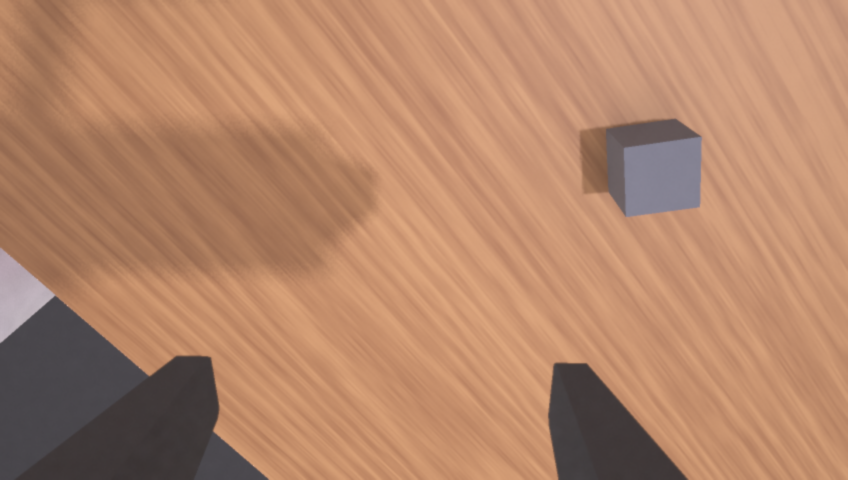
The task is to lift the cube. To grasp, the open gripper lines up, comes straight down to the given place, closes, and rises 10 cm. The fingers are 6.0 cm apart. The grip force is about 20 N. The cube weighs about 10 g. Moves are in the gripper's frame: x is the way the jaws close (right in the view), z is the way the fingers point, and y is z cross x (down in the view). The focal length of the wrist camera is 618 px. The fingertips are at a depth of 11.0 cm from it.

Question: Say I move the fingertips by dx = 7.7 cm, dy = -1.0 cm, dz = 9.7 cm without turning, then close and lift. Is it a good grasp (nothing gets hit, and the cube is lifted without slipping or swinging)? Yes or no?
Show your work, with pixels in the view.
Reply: Open fingertips: [558, 168] and [752, 170]
Their height above the table: 1.5 cm
Way in: clear.
The fingers overlap it by 0.8 cm from their tips.
Width at the pads: 2.4 cm
Once gripped, the pads press on it head-on.
Weight: about 10 g
Center of mass: [651, 166], 0.0 cm horizontally from the middle of where it's gripped
The pads can hold that.
Answer: Yes

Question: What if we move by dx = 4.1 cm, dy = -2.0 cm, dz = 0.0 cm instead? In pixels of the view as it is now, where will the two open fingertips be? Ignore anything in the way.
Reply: [443, 288] and [811, 294]
